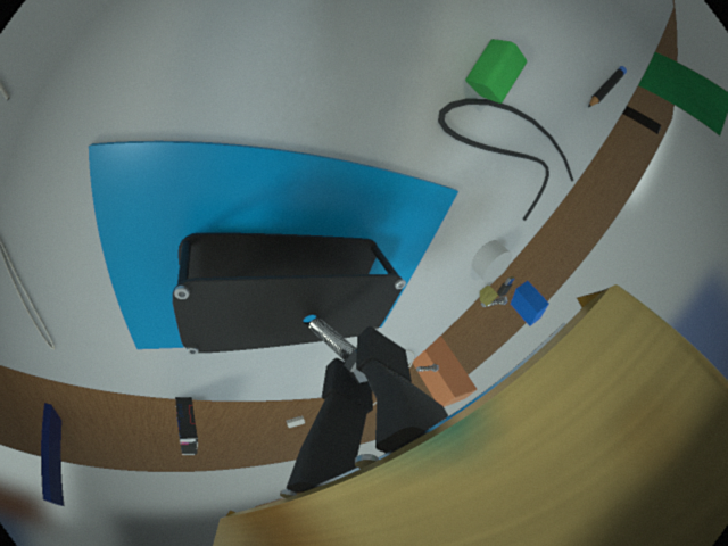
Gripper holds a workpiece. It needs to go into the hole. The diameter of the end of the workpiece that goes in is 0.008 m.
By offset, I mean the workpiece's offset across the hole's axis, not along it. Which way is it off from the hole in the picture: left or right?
Right

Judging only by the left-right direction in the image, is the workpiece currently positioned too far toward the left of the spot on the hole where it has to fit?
No

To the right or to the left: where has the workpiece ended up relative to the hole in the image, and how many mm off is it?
To the right, 2.1 mm

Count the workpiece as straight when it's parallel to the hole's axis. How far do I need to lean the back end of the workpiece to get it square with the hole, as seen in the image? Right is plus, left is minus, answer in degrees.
-11.9°

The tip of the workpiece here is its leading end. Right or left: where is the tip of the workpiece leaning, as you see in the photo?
left

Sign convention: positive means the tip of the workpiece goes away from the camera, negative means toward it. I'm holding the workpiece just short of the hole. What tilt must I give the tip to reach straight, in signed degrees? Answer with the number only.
-30.3

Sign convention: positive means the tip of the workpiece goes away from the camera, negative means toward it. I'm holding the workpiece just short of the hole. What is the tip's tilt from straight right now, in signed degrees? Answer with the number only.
30.3

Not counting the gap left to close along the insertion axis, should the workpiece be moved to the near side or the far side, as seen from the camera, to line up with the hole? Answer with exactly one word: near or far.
near
